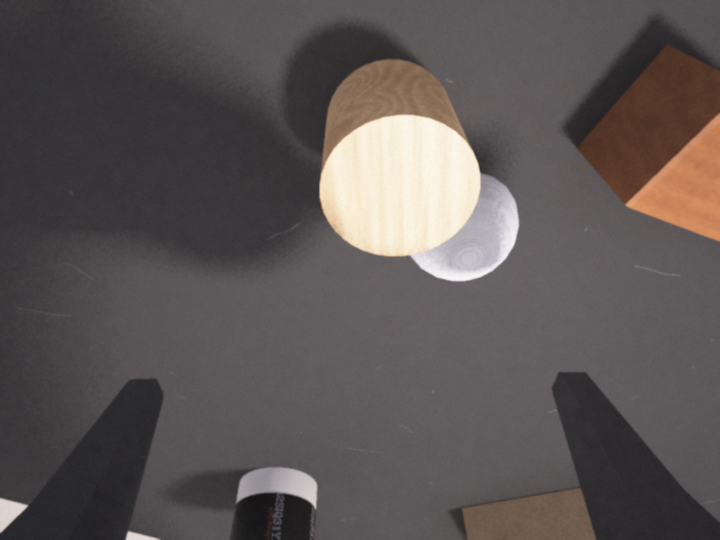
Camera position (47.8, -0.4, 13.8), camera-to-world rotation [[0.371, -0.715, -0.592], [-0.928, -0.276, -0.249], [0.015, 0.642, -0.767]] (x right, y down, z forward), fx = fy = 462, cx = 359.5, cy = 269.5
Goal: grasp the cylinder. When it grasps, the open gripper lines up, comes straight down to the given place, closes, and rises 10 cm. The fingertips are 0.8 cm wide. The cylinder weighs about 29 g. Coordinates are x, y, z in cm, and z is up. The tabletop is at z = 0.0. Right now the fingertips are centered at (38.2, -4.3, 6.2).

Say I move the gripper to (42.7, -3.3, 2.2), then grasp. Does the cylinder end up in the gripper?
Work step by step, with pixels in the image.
Open fingertips: (186, 162) and (577, 157)
Their height above the table: 2.2 cm
Way in: clear.
The fingers overlap it by 1.9 cm from their tips.
Width at the pads: 3.7 cm
Once gripped, the pads press on it head-on.
Weight: about 29 g
Center of mass: (393, 155), 0.1 cm horizontally from the middle of where it's gripped
The pads can hold that.
Answer: Yes.

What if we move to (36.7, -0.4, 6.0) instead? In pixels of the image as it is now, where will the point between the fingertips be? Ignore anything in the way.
(204, 375)

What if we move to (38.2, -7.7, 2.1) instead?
(446, 309)

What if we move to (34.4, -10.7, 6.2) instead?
(487, 482)

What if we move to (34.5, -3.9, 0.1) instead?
(314, 310)

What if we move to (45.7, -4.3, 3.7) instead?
(485, 86)

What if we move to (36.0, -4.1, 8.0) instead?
(320, 484)

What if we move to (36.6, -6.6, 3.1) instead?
(401, 351)

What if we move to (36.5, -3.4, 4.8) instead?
(309, 369)
